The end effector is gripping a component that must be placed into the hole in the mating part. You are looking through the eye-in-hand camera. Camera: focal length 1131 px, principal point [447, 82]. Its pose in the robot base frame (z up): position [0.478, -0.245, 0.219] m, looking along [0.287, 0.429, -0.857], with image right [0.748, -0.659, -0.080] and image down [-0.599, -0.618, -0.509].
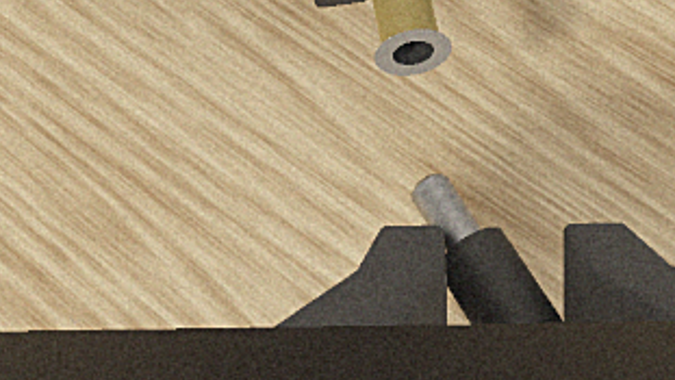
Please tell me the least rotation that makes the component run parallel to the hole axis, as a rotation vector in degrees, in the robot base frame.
[-1, 0, -19]
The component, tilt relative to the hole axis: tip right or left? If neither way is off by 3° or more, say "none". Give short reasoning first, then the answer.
Tip at [426, 183]
20 mm back along its center line: [508, 310]
If it were straight, that would be at [456, 329]
The difference has a component of 54.7 px right
At about 8.33 px/mm, that's 54.7 / 8.33 = 6.6 mm
Its back end leans asin(6.6 / 20) = 19° that way, so its tip points left
Final answer: Left
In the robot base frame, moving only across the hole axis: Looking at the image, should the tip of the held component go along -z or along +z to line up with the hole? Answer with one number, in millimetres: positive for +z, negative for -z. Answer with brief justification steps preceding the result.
Move right ≈ 1.9 mm, along [0.86, -0.50, 0.00]
Move farther from the camera ≈ 0.5 mm, along [-0.01, -0.02, -1.00]
z: 1.9 × 0.0 + 0.5 × -1.0 = -0.5 mm
Final answer: -0.5
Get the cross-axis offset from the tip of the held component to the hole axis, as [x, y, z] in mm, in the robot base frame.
[1.6, -1.0, -0.5]
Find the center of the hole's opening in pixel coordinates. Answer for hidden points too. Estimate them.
[413, 53]
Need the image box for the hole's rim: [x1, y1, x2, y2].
[392, 40, 433, 65]
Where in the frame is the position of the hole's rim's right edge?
[433, 48]
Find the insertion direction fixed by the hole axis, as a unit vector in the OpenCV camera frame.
[-0.19, -0.82, 0.53]
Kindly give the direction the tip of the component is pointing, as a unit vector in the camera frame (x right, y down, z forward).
[-0.50, -0.72, 0.48]
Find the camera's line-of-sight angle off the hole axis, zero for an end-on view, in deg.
56°
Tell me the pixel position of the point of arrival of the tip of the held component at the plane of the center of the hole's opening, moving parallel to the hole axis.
[399, 53]
